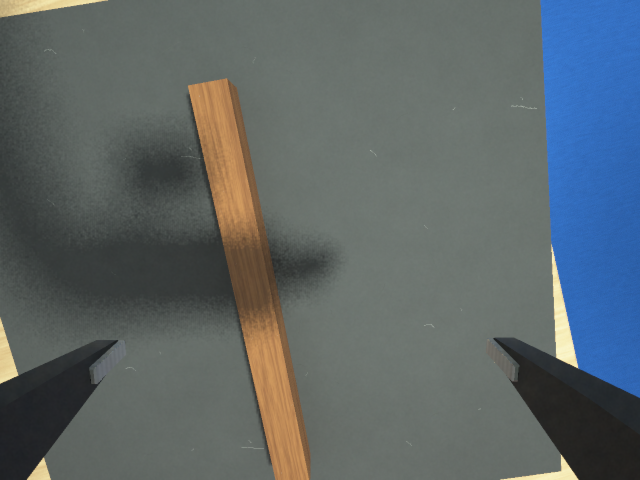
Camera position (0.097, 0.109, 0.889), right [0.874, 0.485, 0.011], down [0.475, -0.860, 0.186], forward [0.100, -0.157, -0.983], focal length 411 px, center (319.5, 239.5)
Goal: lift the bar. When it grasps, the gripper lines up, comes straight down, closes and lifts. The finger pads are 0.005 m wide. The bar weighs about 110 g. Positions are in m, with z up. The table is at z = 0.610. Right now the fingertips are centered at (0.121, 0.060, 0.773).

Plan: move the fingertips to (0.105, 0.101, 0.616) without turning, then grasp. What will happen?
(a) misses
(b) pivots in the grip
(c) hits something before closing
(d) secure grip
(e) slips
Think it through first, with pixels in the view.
Open fingertips: (236, 180) and (402, 179)
Their height above the table: 0.006 m
Way in: a finger hits the bar at (228, 185).
Answer: c
